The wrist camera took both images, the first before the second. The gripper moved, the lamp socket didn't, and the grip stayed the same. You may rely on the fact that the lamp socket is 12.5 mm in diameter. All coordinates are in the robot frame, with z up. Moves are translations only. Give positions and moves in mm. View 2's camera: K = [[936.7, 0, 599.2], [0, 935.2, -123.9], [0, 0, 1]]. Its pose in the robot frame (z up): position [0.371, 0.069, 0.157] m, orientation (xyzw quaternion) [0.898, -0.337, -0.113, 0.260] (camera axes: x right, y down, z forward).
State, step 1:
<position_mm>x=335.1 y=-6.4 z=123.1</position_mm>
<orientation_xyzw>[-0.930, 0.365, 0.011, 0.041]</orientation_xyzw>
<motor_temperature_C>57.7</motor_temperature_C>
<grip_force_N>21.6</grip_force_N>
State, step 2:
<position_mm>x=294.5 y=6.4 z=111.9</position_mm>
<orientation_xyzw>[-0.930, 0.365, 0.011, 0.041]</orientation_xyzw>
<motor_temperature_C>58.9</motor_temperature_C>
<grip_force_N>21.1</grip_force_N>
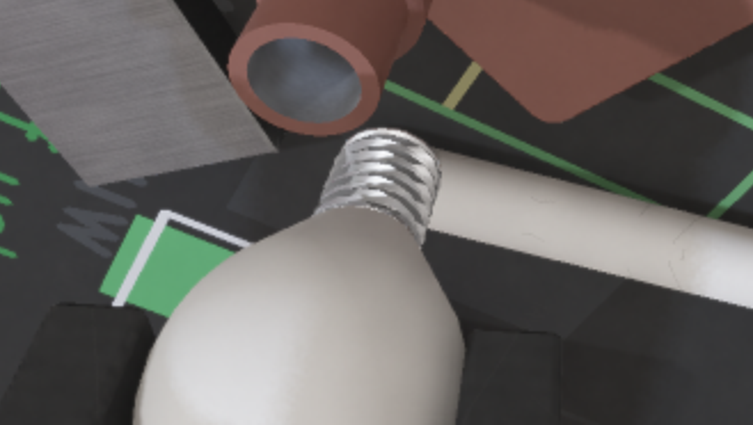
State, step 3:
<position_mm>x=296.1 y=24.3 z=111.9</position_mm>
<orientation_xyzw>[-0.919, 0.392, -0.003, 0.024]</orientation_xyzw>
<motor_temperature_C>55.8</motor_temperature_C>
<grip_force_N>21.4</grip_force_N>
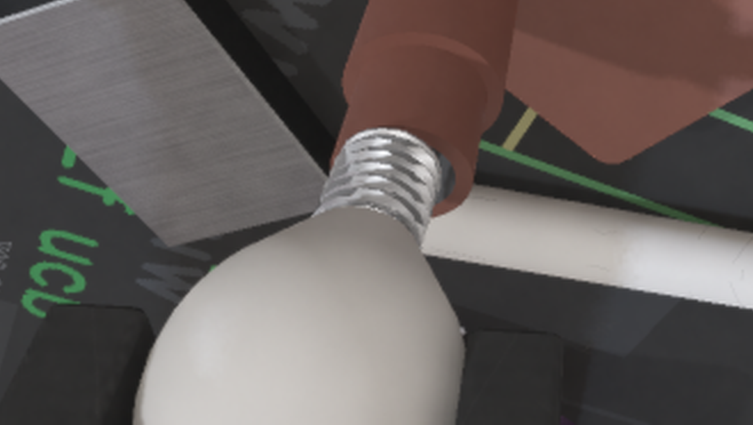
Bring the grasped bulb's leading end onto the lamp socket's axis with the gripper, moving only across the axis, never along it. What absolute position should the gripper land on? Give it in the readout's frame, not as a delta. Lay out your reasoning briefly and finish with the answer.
Now at x=296.1 y=24.3 z=111.9
Move by x=-2.2 y=-3.1 z=0.0
x: 296.1 - 2.2 = 293.9
y: 24.3 - 3.1 = 21.2
z: 111.9 + 0.0 = 111.9
So: x=293.9 y=21.2 z=111.9

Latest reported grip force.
21.4 N

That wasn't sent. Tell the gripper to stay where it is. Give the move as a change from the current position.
x=0.0 y=0.0 z=0.0
